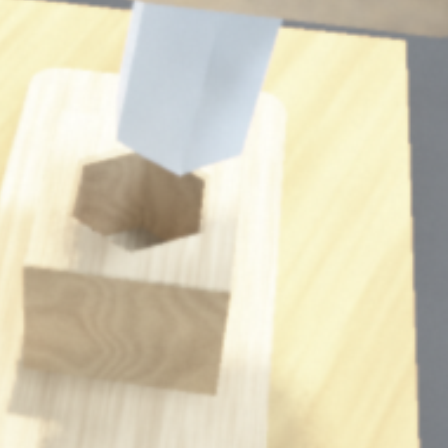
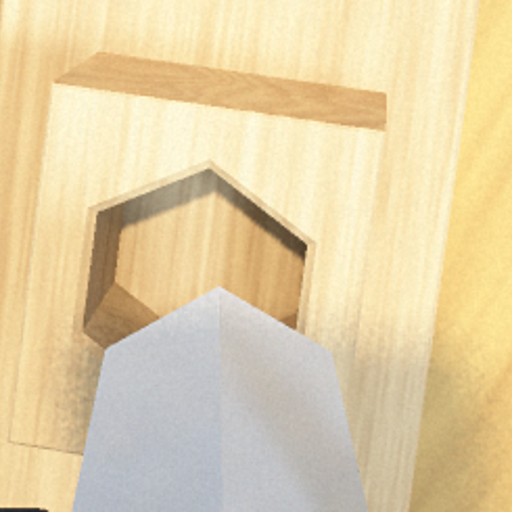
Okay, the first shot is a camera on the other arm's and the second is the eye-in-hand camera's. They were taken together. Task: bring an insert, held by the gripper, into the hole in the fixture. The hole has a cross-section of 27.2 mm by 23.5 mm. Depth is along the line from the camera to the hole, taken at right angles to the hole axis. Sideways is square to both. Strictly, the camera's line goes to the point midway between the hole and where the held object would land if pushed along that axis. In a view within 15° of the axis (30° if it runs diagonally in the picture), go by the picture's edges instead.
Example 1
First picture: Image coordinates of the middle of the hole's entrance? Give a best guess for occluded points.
(139,194)
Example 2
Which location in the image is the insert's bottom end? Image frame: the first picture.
(177,122)
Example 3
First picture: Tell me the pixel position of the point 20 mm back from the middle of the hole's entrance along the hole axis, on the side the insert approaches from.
(145,116)
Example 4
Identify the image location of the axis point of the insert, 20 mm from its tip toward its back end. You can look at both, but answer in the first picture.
(199,35)
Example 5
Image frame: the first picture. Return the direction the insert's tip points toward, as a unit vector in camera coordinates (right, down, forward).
[-0.10, 0.72, 0.69]
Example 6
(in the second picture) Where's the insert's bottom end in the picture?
(217,414)
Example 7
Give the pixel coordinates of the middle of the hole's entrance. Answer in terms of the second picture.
(192,290)
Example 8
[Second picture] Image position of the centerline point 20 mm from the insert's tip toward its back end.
(218,494)
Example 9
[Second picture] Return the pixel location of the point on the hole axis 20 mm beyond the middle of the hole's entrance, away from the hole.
(169,342)
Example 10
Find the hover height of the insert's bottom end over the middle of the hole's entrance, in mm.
24.1 mm
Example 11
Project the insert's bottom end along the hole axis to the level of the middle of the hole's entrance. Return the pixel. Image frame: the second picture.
(239,343)
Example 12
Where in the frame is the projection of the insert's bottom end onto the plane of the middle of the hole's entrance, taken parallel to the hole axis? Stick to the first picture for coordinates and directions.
(168,217)
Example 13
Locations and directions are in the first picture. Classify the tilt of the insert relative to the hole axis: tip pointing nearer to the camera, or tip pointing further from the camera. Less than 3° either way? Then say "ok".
ok
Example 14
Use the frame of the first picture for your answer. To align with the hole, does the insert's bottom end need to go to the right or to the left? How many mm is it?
Left, 5.7 mm
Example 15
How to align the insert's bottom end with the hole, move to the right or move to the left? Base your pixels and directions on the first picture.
Left
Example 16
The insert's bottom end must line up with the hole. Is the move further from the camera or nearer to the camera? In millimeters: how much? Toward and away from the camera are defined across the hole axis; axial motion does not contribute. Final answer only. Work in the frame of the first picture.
Further, 5.2 mm
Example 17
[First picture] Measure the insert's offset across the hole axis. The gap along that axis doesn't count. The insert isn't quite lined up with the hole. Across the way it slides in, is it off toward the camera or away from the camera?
toward
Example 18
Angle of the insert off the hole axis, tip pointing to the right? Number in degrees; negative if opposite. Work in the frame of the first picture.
-6
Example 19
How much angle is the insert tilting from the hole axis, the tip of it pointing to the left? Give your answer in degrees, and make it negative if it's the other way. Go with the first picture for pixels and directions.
6
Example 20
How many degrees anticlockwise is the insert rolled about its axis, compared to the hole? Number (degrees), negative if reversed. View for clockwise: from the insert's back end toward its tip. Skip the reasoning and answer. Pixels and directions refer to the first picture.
7
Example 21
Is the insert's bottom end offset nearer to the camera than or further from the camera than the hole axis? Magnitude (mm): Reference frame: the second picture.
Further, 3.5 mm
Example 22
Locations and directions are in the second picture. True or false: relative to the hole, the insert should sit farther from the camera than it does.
False
